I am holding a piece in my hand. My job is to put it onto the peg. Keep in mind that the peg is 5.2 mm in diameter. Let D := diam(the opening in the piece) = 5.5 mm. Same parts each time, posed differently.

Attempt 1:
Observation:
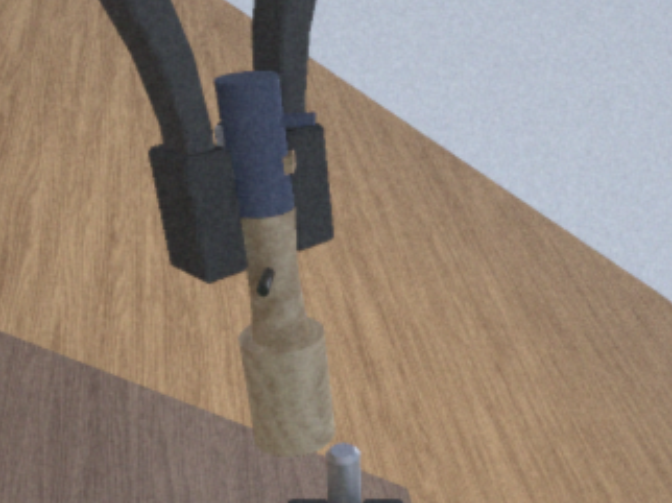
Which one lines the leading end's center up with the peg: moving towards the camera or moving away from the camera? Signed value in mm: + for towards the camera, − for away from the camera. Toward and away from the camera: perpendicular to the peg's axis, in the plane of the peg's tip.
-0.5
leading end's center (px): (295, 435)
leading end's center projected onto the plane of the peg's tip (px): (296, 454)
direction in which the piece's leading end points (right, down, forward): [0.05, 0.85, 0.52]
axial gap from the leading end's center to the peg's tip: 3.4 mm

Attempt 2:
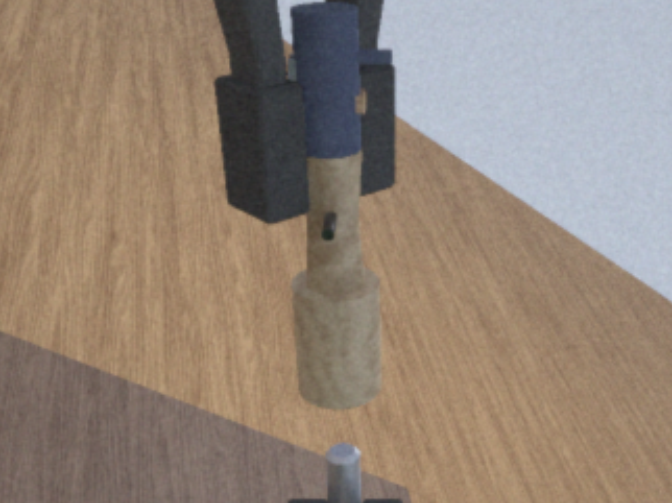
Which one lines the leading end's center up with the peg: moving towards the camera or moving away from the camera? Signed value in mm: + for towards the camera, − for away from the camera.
0.0
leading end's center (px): (339, 388)
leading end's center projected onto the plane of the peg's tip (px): (342, 449)
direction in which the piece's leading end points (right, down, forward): [0.00, 0.83, 0.55]
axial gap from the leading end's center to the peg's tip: 10.9 mm

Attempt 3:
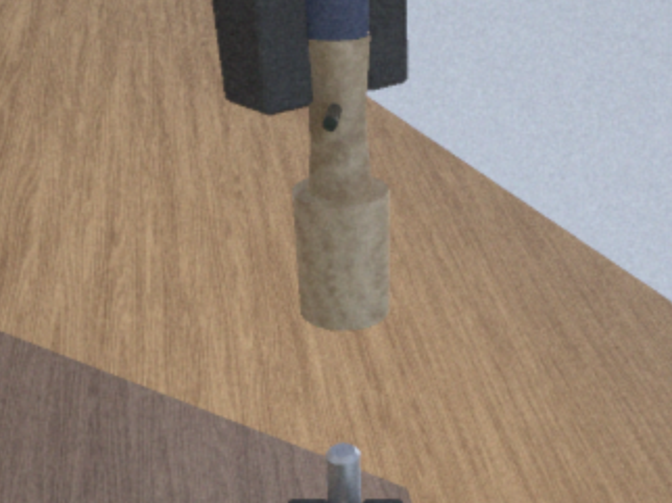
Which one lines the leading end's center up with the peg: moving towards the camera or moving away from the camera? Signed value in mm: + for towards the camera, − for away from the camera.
-2.3
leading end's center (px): (344, 311)
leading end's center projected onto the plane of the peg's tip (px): (350, 459)
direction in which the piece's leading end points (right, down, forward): [0.00, 0.83, 0.55]
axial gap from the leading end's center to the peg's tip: 24.3 mm

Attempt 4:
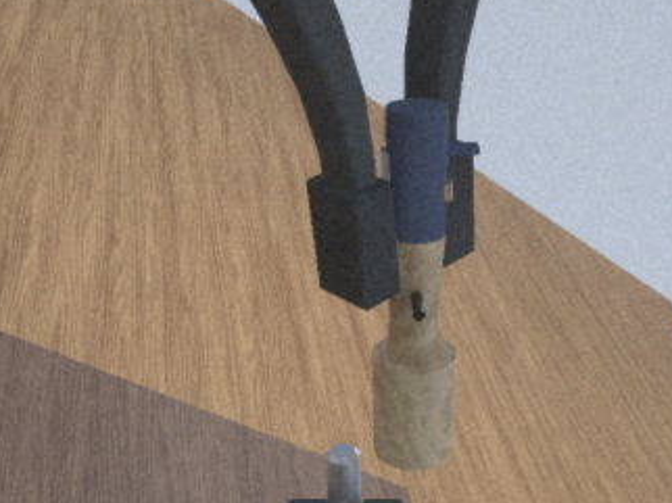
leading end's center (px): (412, 448)
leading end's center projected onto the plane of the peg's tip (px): (412, 449)
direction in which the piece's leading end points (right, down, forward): [0.00, 0.83, 0.55]
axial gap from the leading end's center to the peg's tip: 0.1 mm

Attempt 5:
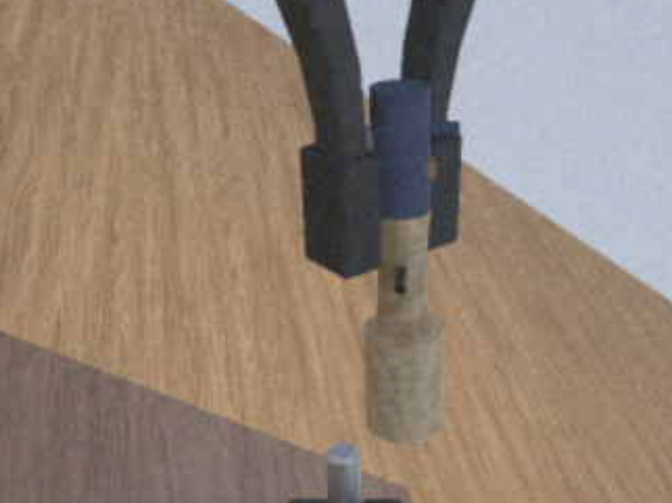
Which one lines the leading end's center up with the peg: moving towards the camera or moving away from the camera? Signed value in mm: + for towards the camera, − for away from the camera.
5.4
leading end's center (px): (404, 422)
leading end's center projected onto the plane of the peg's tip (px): (404, 428)
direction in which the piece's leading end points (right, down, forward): [0.02, 0.84, 0.55]
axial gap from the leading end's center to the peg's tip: 1.0 mm

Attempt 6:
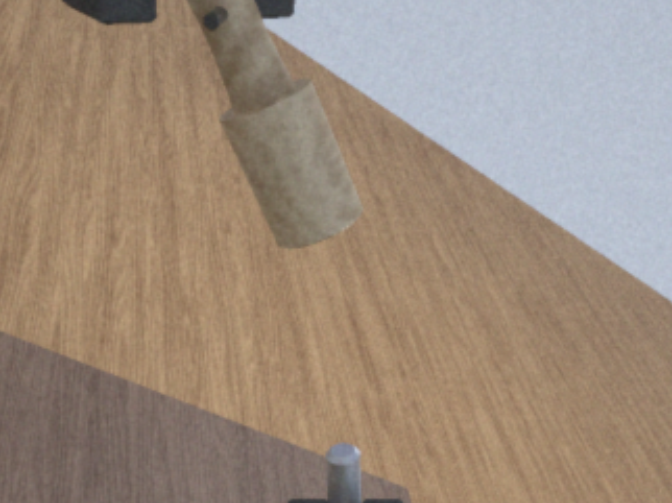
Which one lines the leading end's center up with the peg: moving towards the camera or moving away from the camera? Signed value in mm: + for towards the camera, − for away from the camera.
-1.0
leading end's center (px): (320, 227)
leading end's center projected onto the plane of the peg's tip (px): (331, 454)
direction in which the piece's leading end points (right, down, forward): [0.35, 0.80, 0.49]
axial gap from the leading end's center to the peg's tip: 35.4 mm

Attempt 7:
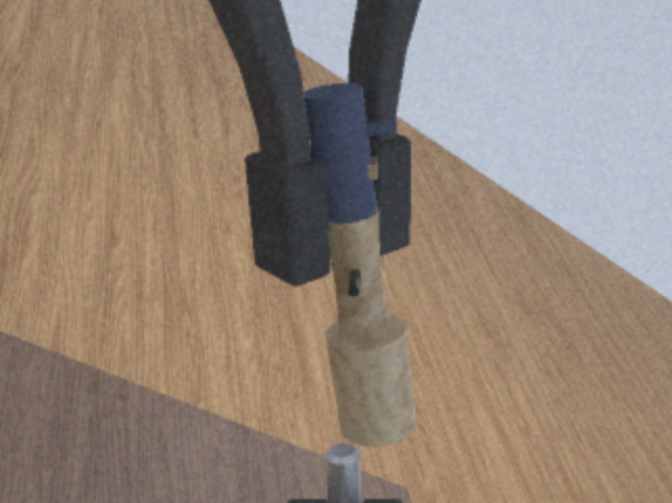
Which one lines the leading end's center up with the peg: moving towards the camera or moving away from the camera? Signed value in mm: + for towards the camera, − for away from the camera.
4.9
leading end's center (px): (378, 425)
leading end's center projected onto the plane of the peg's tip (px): (378, 429)
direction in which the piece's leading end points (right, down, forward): [0.10, 0.84, 0.53]
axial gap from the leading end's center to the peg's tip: 0.7 mm

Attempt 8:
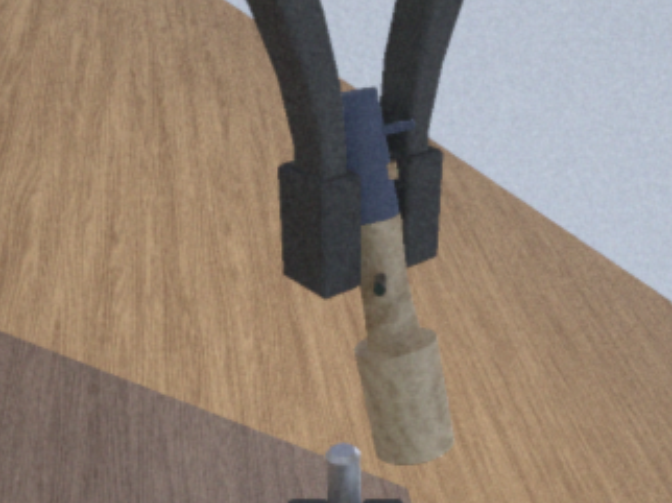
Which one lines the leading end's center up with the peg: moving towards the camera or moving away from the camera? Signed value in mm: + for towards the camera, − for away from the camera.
-1.6
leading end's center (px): (415, 447)
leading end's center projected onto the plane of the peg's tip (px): (415, 455)
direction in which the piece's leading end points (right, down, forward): [0.18, 0.90, 0.40]
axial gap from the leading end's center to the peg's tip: 1.5 mm
